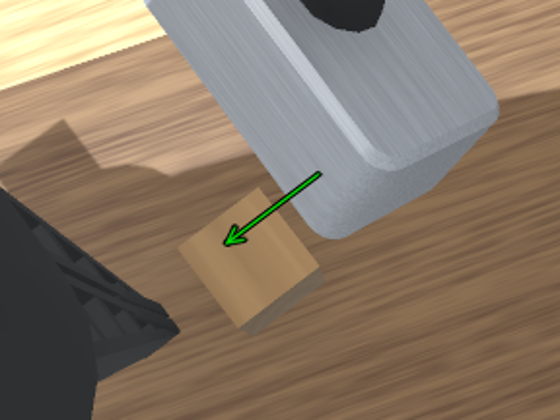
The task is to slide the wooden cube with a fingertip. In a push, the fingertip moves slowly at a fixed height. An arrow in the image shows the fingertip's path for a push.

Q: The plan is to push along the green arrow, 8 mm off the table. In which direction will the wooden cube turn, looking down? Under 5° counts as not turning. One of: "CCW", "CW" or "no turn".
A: CCW
